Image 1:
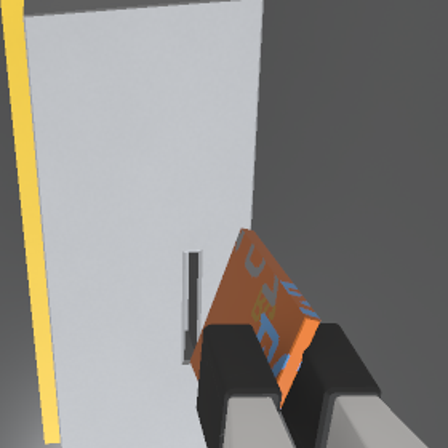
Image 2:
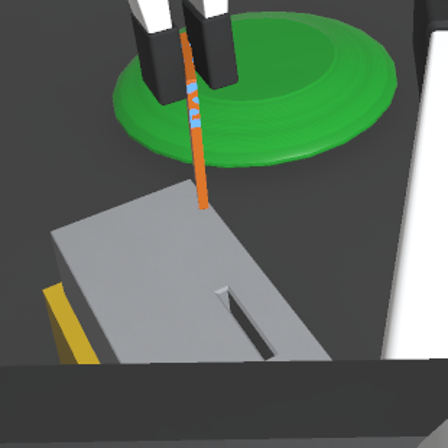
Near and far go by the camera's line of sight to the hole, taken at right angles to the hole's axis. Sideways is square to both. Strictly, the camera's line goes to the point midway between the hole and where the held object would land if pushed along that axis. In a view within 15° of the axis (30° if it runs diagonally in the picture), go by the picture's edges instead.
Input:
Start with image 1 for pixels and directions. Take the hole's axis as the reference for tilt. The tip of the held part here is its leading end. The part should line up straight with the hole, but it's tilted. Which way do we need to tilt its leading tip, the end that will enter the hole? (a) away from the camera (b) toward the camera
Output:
b

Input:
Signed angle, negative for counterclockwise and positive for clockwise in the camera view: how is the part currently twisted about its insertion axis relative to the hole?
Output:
19°

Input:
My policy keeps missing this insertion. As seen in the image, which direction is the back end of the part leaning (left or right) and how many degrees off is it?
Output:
Right, 4 degrees

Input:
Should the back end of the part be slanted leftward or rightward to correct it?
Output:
It should be slanted leftward.

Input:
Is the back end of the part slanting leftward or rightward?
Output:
It slants rightward.

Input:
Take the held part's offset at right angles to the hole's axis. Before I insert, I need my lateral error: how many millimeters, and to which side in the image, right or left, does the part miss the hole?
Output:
5.4 mm, right

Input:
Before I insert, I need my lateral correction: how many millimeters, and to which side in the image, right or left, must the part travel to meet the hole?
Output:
5.4 mm, left

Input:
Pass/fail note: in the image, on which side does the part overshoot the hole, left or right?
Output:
Right

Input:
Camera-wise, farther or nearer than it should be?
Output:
Nearer

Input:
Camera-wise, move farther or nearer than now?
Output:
Farther

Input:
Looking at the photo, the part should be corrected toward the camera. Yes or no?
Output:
No

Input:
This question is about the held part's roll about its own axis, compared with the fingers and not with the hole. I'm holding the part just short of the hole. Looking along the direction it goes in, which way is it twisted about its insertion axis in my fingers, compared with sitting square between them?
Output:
Clockwise

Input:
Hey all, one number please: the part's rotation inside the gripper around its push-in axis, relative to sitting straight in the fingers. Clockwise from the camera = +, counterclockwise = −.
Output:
15°

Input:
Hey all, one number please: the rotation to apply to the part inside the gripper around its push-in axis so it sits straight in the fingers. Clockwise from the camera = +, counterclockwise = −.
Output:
-15°
